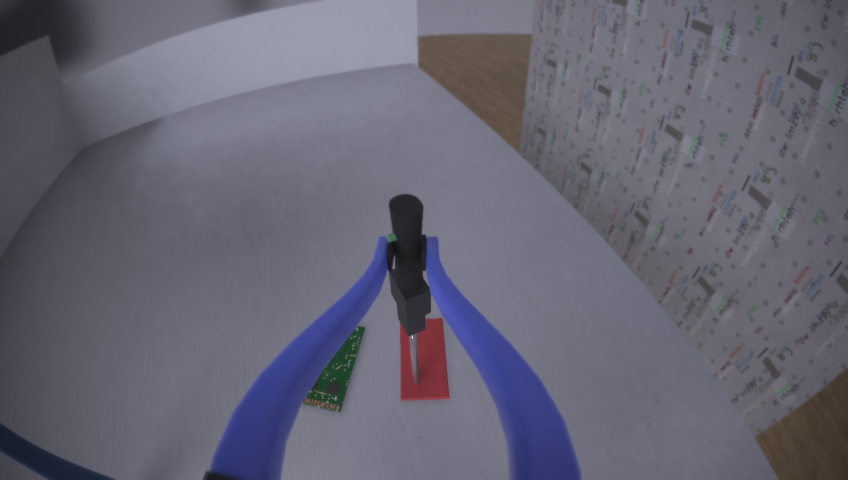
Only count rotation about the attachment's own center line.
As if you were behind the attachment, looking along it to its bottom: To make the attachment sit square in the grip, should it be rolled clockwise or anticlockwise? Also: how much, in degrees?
26 degrees clockwise

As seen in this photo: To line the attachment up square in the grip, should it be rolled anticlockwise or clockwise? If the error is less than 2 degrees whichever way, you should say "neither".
Clockwise

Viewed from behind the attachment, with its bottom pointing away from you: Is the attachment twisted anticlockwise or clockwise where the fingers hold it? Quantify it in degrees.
26 degrees anticlockwise

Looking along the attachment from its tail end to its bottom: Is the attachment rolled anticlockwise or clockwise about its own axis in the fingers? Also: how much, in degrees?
26 degrees anticlockwise

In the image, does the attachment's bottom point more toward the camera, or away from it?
Away
